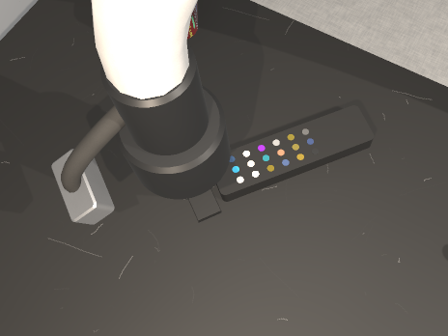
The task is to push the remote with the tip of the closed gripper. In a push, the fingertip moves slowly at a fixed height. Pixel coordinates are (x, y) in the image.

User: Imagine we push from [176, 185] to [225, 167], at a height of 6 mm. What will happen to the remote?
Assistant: It slides along with almost no turn.
